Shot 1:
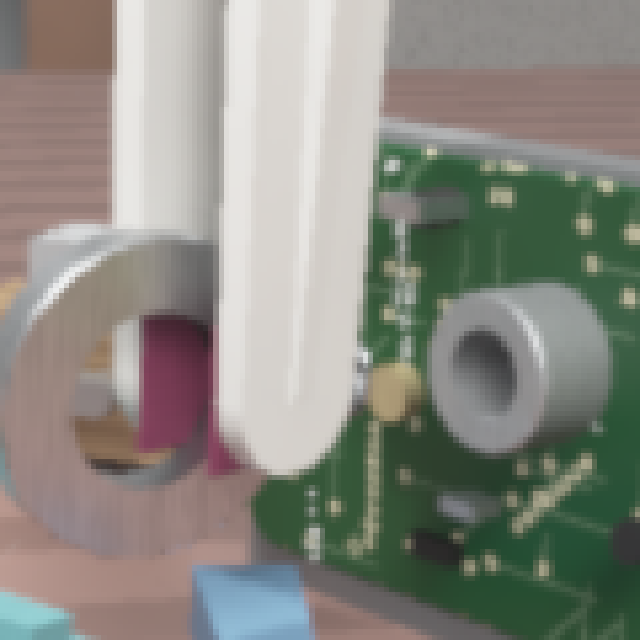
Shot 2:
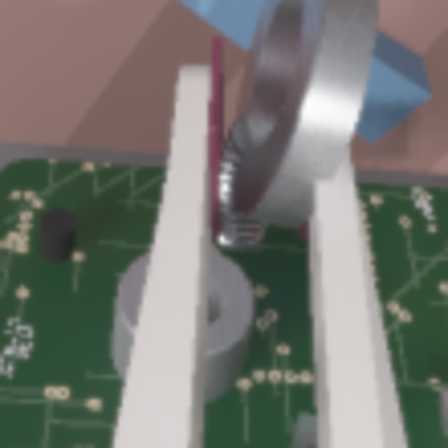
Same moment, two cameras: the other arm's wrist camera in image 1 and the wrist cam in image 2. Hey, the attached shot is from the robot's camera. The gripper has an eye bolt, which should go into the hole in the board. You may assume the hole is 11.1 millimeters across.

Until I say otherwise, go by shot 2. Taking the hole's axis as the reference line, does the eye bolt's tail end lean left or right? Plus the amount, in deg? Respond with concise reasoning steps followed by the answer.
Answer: Leading end at (230, 218)
30 mm back along its center line: (306, 51)
If it were straight, that would be at (263, 43)
The difference has a component of 44.1 px right
At about 8.45 px/mm, that's 44.1 / 8.45 = 5.2 mm
Its tail end leans asin(5.2 / 30) = 10° that way, so its leading end points left
So: Right, 10°
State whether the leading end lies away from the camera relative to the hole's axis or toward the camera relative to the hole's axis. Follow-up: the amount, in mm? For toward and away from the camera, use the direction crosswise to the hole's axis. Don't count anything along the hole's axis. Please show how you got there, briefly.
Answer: Shot 2: leading end at (230, 218), hole at (187, 296)
Shot 1: leading end at (350, 374), hole at (483, 374)
Let g be the gap along the axis, d the offset away from shot 2's camera, and s the offset to the right in shot 2
s ≈ 4.1 mm
In shot 2 it looks 10.5 mm out along the axis: 0.63 g + 0.77 d - 0.01 s = 10.5
In shot 1 it looks -2.7 mm across the axis (down is positive): 0.9 d - 0.44 s = -2.7
Solving: g = 17.9 mm, d = -1.0 mm
So: Toward, 1.0 mm
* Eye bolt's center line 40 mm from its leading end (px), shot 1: (37, 404)
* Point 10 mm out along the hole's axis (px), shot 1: (422, 385)
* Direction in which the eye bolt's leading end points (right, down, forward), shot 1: [0.89, -0.11, 0.45]
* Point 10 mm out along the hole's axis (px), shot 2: (195, 248)
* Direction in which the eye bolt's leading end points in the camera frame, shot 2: [-0.31, 0.79, 0.53]
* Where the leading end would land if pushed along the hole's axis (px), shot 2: (214, 306)
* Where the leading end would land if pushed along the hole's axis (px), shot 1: (461, 355)
